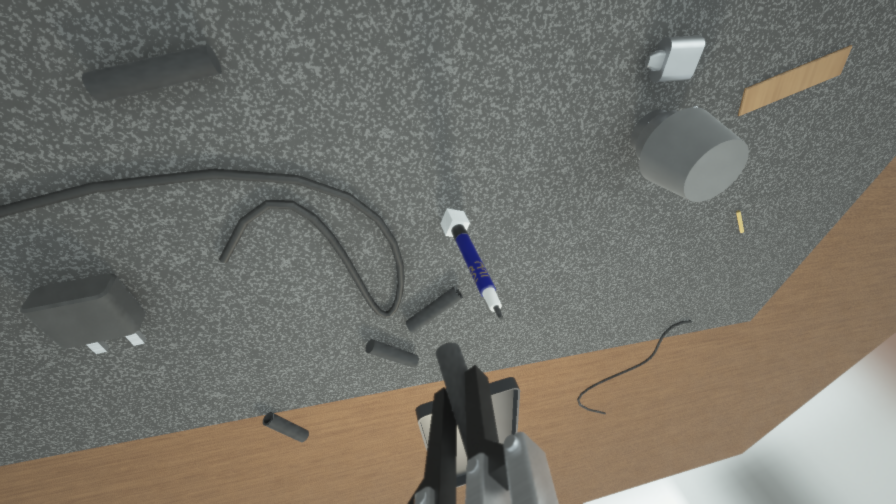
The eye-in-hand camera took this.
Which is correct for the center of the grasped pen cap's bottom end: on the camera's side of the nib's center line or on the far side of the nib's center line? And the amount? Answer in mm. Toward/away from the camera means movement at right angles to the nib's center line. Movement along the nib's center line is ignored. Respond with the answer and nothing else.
Camera's side, 12.6 mm
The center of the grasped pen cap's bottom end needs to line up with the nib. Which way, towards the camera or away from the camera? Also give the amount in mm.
Away, 12.6 mm
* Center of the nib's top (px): [501, 318]
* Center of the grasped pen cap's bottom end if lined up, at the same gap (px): [511, 338]
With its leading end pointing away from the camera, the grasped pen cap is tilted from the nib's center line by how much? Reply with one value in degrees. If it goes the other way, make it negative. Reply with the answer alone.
0
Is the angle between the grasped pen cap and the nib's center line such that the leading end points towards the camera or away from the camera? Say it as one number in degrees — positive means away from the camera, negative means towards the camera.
0
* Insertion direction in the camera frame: [-0.27, -0.63, 0.73]
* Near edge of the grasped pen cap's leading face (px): [444, 343]
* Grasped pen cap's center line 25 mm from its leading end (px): [463, 396]
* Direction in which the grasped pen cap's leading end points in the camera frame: [-0.27, -0.63, 0.73]
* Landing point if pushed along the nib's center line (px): [440, 327]
